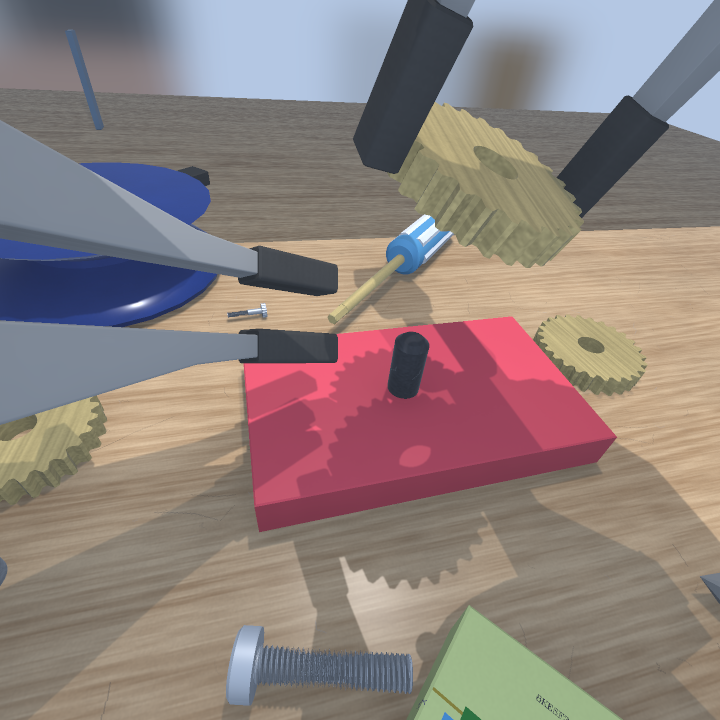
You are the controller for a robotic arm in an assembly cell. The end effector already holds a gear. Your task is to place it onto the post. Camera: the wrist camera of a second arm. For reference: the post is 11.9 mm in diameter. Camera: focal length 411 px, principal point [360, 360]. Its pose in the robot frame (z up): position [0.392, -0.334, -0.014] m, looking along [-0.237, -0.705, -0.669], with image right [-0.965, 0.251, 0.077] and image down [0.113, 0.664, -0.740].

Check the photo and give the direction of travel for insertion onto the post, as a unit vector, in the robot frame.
[0.00, 0.00, -1.00]
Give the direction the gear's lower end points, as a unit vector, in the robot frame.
[0.27, -0.24, -0.93]
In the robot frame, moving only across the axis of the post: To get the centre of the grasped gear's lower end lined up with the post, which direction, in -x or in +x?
+x
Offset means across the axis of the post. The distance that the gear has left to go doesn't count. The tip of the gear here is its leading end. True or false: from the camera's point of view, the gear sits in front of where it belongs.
True
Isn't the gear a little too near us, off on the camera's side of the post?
Yes
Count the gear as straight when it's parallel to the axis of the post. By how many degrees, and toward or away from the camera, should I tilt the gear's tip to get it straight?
5 degrees, toward the camera.
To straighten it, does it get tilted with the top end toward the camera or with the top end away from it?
Top away
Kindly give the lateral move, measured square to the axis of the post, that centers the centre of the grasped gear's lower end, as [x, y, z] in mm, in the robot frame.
[5.3, -5.4, 0.0]
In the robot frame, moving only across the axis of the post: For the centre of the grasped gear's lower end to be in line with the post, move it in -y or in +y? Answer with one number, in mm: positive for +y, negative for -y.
-5
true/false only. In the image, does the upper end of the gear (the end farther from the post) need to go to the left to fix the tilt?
true
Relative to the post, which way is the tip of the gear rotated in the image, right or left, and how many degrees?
Left, 21 degrees
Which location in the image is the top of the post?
[413, 338]
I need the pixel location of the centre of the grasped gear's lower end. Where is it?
[472, 195]
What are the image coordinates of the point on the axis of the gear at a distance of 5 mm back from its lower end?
[485, 178]
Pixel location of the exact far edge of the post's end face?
[415, 332]
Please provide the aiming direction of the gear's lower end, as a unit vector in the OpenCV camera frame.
[-0.39, 0.56, 0.73]
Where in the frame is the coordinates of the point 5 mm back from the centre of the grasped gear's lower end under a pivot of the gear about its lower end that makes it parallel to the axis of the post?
[478, 174]
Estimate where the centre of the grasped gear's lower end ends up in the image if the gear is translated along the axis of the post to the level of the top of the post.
[433, 347]
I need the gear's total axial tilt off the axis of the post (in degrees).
21
